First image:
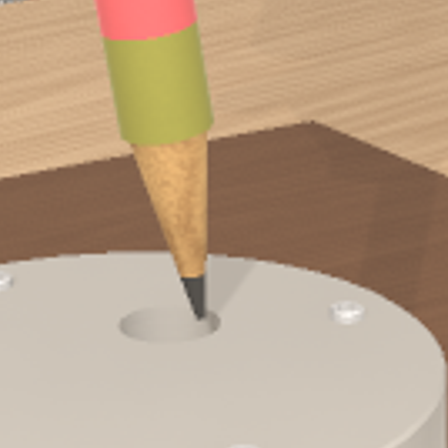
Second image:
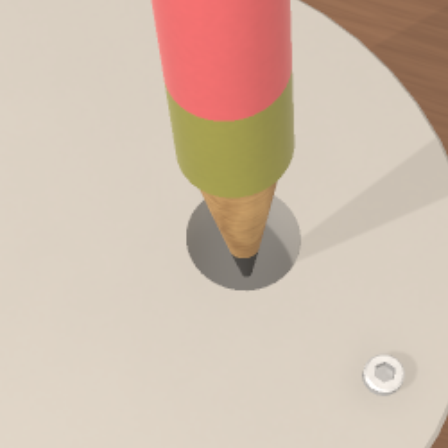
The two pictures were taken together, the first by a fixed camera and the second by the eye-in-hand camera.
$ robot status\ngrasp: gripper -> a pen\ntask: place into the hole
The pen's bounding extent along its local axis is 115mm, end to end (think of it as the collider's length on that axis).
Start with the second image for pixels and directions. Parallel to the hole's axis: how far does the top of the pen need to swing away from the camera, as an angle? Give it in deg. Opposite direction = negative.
-1

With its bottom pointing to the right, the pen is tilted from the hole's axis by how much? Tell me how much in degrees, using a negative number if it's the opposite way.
8

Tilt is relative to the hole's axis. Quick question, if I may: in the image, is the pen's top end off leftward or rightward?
It is off 8° leftward.

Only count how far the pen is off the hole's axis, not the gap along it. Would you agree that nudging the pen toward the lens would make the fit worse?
Yes

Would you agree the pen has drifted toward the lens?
Yes

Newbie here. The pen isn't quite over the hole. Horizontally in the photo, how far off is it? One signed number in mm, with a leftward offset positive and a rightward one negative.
-1.0 mm

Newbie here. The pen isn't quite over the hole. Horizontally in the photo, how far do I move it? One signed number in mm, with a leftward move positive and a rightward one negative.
+1.0 mm
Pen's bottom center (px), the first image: (200,318)
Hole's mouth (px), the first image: (169,323)
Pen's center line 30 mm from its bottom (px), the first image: (158,76)
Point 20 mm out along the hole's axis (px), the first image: (162,162)
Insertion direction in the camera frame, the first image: [0.01, 0.93, 0.37]
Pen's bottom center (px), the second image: (246,272)
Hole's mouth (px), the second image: (243,237)
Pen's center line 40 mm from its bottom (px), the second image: (224,35)
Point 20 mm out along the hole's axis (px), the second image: (261,141)
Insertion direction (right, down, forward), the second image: [-0.01, 0.28, 0.96]
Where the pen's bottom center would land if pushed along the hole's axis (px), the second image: (245,280)
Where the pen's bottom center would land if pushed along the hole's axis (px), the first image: (201,332)

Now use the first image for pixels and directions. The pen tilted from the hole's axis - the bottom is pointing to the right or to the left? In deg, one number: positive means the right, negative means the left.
7

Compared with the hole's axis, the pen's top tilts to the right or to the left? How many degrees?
Left, 7°
